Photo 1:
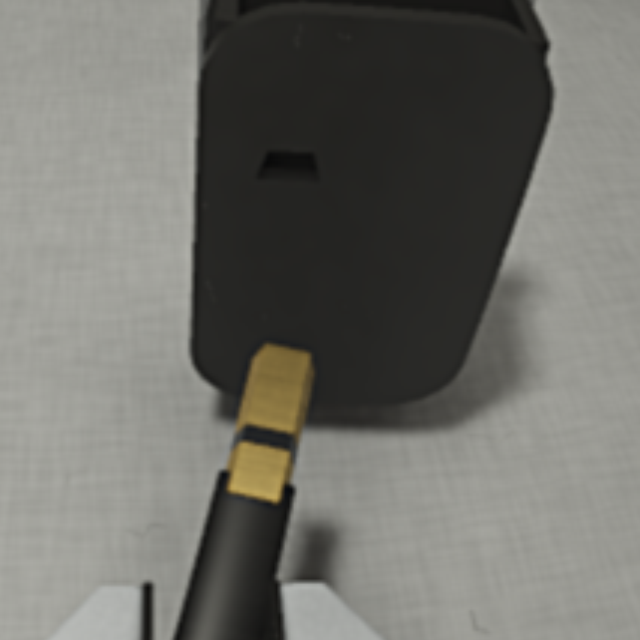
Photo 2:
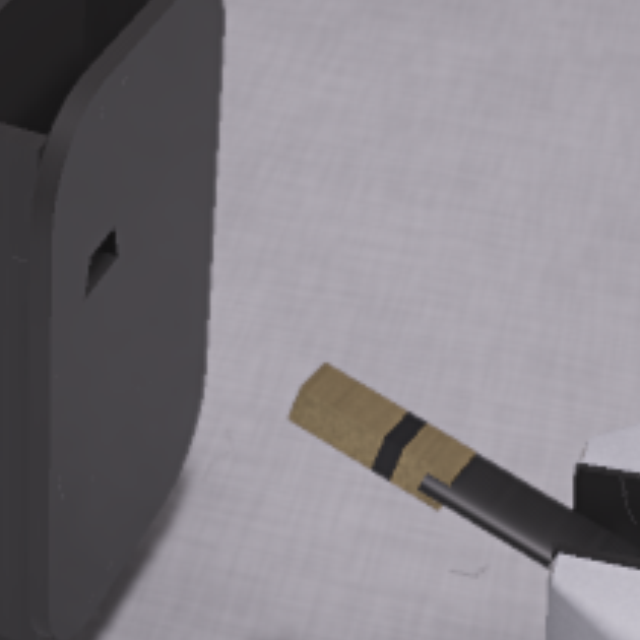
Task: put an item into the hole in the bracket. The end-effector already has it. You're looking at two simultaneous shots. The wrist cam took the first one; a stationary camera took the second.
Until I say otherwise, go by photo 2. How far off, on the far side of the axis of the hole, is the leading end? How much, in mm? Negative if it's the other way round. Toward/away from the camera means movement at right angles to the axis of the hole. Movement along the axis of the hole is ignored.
6.6
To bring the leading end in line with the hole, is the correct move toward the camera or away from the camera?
Toward
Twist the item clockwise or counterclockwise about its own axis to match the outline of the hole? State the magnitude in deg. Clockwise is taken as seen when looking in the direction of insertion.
1.1 deg counterclockwise
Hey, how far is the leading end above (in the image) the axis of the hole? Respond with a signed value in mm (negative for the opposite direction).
-7.4
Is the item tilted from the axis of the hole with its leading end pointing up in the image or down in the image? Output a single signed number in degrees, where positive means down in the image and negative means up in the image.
-13.4
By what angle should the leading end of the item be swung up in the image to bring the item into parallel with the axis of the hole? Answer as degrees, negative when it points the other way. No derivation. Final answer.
-13.4
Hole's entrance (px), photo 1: (289, 166)
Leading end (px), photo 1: (285, 356)
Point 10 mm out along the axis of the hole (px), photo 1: (290, 212)
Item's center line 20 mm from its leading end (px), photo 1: (253, 494)
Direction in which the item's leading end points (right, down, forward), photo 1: [0.26, -0.73, 0.63]
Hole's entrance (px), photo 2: (101, 260)
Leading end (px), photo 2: (308, 387)
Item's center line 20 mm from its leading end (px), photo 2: (452, 474)
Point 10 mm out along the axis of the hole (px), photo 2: (177, 282)
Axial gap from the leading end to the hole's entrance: 27.3 mm
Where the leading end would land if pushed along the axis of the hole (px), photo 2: (101, 323)
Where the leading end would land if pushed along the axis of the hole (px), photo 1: (285, 215)
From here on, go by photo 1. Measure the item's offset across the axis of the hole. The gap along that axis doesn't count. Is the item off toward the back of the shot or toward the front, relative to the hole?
Toward the back
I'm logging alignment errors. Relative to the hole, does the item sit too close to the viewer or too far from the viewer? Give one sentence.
It sits too far from the viewer.
